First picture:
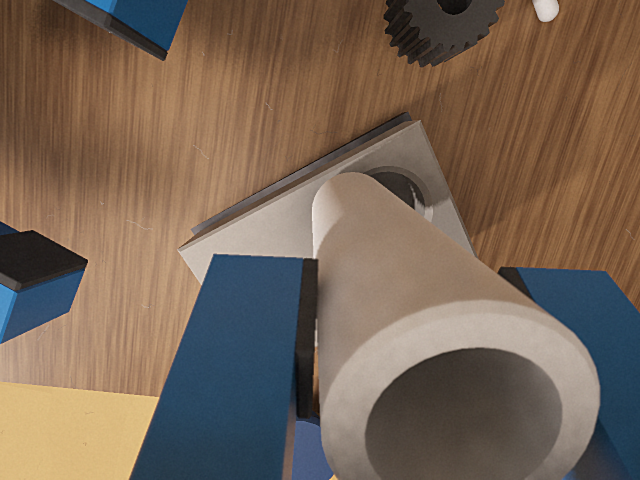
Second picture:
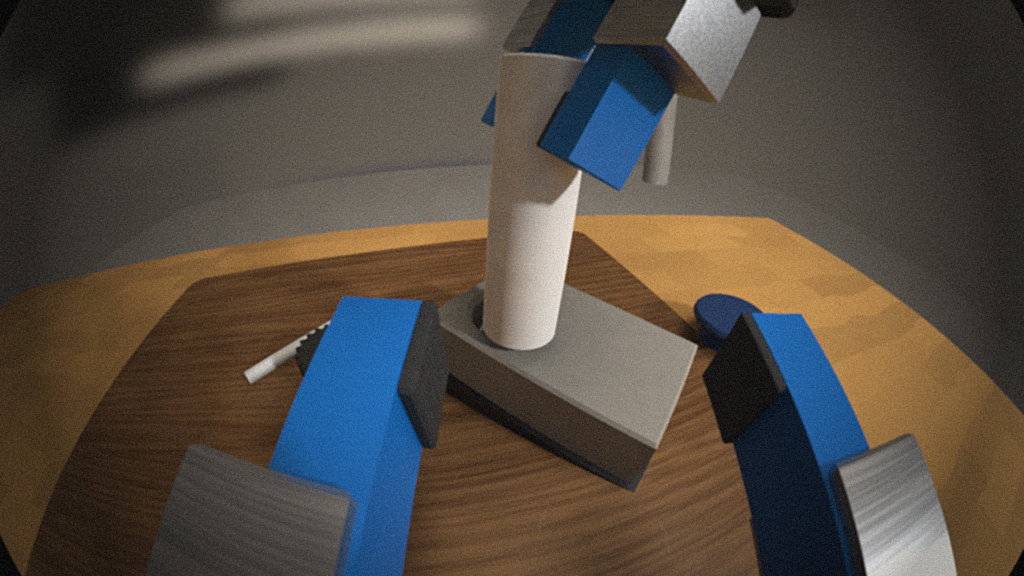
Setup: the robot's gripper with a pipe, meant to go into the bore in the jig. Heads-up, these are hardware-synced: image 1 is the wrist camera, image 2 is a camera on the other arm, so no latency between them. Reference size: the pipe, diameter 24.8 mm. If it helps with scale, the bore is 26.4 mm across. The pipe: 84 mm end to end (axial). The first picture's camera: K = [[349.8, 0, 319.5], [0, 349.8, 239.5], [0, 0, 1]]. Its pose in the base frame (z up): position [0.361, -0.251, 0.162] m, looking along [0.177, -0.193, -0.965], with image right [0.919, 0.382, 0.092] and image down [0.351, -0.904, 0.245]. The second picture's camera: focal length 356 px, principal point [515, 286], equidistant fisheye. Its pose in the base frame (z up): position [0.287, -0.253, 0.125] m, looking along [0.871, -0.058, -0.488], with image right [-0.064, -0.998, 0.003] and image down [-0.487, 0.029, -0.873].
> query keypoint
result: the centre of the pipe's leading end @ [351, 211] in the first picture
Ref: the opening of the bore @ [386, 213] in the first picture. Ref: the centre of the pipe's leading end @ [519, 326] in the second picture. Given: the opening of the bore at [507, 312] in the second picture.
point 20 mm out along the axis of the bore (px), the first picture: [398, 230]
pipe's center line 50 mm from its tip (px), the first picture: [383, 274]
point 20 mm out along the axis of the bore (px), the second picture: [512, 266]
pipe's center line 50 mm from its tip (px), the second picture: [535, 181]
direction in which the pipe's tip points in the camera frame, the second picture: [-0.08, 0.86, 0.51]
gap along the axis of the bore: 3 mm
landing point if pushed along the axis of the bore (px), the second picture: [518, 332]
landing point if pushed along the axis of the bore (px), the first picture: [350, 209]
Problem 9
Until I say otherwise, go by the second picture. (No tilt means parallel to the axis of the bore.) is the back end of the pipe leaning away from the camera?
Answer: yes
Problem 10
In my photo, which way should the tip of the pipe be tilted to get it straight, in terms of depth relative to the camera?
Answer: Away from the camera
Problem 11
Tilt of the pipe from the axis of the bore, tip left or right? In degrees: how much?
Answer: right, 1°
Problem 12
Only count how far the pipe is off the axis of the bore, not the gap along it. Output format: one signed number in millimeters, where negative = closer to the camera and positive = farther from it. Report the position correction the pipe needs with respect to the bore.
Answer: 11
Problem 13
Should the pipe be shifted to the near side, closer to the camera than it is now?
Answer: No
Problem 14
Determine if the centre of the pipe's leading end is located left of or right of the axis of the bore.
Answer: right
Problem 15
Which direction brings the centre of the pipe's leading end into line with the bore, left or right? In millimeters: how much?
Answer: left, 5 mm
